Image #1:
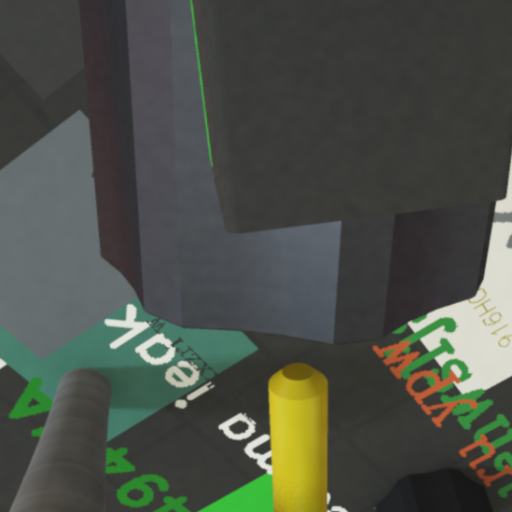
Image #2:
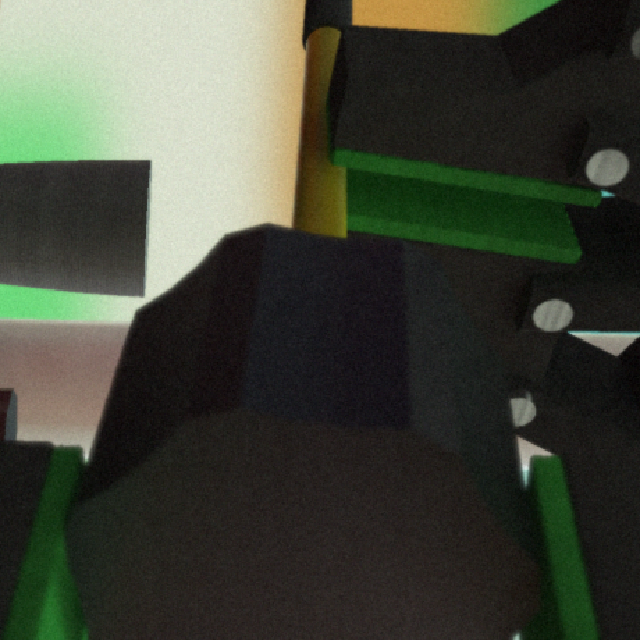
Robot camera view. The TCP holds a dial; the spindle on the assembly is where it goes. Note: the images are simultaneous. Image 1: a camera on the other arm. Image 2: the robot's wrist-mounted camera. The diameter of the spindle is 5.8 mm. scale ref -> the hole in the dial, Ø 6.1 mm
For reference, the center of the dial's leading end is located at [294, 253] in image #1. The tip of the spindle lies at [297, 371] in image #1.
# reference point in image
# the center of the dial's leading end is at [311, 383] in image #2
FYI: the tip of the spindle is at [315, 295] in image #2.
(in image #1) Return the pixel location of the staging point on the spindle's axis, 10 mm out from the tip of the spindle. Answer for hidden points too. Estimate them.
[296, 279]
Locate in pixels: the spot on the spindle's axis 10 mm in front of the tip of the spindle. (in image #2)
[312, 362]
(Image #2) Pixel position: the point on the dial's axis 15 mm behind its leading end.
[303, 507]
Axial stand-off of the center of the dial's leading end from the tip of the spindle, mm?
13 mm
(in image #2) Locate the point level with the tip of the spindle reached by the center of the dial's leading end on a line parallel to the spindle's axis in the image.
[315, 296]
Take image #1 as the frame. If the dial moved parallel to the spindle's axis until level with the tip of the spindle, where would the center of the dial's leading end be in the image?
[296, 371]
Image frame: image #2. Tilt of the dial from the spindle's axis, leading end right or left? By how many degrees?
1° right
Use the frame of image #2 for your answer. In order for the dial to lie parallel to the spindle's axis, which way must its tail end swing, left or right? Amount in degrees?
1° right
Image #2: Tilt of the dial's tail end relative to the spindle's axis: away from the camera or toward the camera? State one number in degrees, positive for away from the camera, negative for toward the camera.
-3
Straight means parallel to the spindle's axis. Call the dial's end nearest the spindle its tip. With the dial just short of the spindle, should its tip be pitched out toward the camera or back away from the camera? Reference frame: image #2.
Out toward the camera
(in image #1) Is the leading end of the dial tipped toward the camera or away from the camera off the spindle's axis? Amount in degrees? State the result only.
1° toward
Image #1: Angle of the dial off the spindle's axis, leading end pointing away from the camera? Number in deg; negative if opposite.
-1
